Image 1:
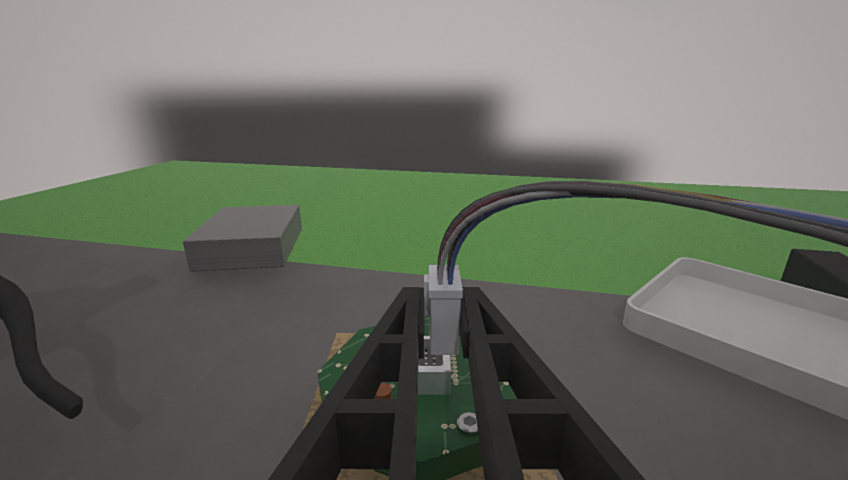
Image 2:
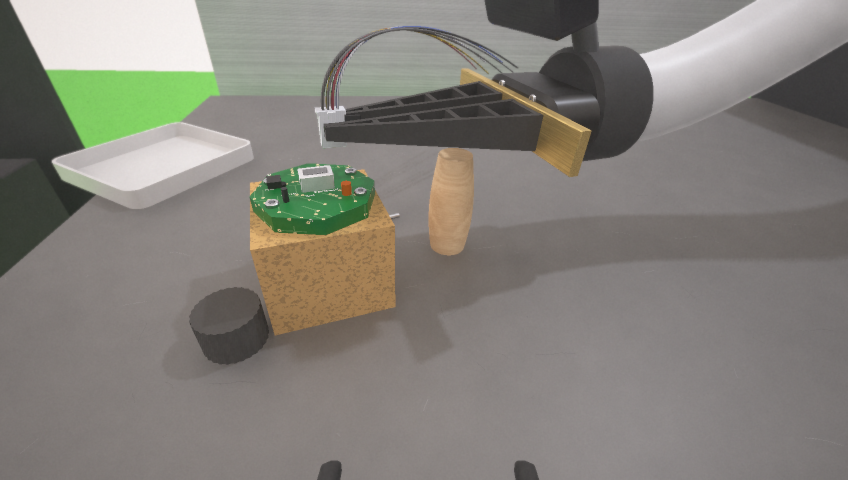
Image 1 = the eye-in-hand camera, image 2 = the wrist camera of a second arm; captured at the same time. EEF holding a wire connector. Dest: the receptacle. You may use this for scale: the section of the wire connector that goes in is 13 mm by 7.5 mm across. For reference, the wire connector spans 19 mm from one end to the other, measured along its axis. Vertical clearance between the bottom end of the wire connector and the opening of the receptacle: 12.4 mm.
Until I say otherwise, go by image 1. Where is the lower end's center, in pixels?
(443, 340)
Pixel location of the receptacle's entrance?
(430, 351)
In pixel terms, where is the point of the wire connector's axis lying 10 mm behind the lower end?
(444, 308)
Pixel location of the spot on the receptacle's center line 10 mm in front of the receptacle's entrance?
(430, 324)
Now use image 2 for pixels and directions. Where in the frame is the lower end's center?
(333, 144)
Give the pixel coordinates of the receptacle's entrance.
(315, 171)
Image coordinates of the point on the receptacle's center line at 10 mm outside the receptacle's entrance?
(312, 153)
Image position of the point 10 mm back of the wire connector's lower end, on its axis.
(331, 126)
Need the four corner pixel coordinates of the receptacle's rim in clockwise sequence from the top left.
(301, 169), (326, 166), (328, 172), (303, 175)
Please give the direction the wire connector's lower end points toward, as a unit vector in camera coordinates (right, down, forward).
[-0.04, 0.81, 0.59]
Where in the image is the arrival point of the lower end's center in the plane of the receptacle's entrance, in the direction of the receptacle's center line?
(336, 166)
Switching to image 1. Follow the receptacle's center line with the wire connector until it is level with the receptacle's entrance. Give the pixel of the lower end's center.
(442, 377)
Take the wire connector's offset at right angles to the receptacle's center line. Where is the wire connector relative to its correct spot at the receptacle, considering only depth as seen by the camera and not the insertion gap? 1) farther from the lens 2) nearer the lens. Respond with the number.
2
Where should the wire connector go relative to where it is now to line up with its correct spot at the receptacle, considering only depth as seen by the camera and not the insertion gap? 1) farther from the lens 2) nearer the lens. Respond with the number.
1
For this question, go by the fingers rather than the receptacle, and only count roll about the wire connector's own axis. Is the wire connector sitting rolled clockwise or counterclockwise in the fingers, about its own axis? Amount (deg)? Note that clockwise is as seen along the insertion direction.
0 degrees
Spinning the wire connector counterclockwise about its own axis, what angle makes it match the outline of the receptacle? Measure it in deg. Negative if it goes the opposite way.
0
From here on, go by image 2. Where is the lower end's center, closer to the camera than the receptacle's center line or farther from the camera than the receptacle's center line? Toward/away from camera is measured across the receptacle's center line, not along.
Farther
